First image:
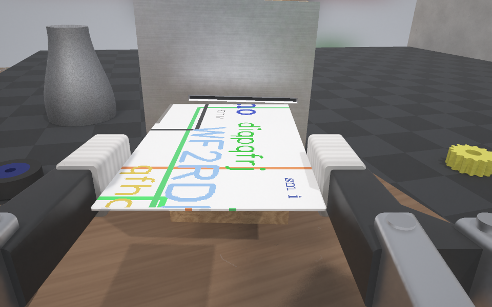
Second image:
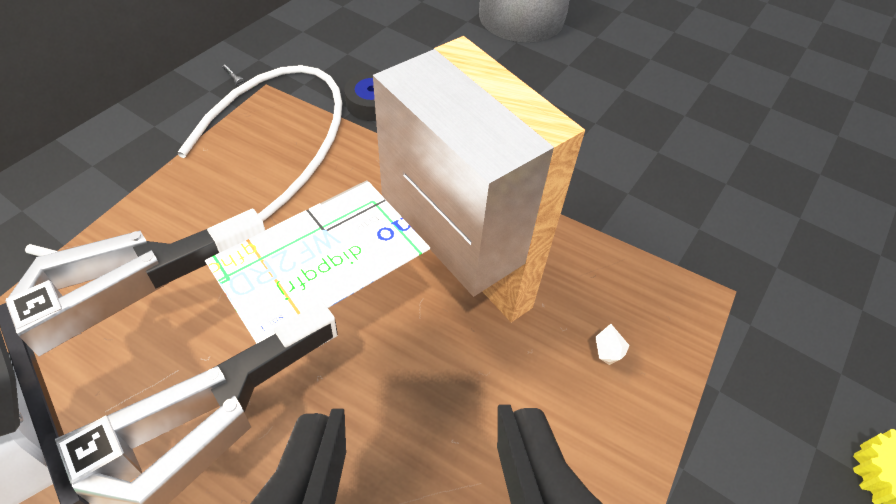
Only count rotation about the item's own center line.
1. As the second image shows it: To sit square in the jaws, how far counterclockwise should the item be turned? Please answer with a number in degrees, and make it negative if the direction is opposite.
0
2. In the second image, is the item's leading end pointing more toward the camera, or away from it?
Away
